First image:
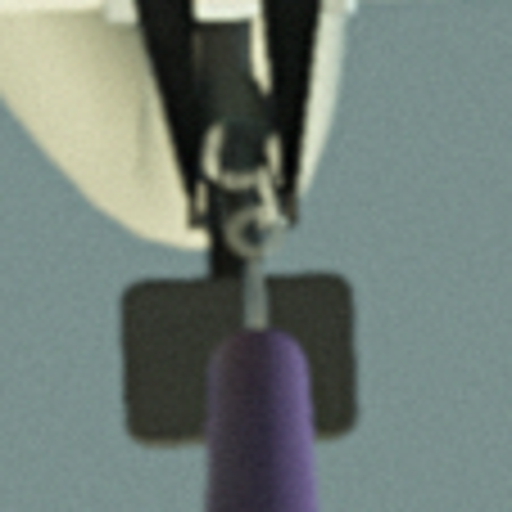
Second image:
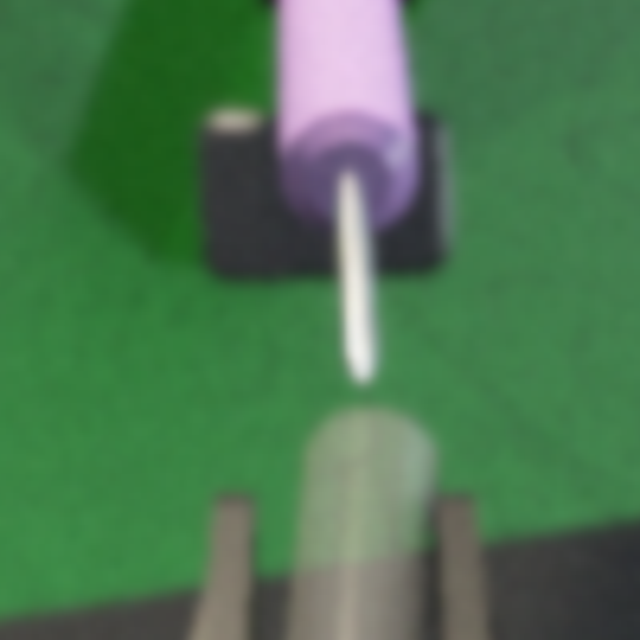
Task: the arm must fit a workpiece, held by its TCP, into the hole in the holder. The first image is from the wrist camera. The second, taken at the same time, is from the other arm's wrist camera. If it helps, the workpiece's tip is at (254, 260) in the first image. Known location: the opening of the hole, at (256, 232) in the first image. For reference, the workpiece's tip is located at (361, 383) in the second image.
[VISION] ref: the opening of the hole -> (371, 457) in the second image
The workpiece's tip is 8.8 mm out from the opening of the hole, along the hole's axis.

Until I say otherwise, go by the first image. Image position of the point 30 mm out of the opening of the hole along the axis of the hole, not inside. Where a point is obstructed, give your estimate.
(276, 336)
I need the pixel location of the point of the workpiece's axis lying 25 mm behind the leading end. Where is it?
(256, 326)
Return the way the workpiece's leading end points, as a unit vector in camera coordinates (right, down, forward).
[0.01, -0.42, 0.91]
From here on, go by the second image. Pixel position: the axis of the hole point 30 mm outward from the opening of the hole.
(387, 225)
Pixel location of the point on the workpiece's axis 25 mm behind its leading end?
(353, 242)
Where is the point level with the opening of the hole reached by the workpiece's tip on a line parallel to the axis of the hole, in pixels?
(356, 457)
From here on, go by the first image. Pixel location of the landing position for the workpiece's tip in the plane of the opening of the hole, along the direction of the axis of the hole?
(249, 232)
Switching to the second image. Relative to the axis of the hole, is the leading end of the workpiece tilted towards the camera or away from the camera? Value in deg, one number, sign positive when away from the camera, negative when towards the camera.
-8
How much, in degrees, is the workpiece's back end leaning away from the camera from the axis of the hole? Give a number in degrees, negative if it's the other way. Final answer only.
+8
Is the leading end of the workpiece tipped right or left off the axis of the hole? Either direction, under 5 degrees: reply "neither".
neither
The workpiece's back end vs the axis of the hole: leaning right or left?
left
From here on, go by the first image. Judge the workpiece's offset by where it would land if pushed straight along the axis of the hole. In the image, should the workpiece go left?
No
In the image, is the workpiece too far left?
Yes
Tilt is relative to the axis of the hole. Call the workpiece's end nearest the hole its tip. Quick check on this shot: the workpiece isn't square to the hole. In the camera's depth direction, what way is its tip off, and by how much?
Away from the camera, 9°
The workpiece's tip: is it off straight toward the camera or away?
Away, by 9°.
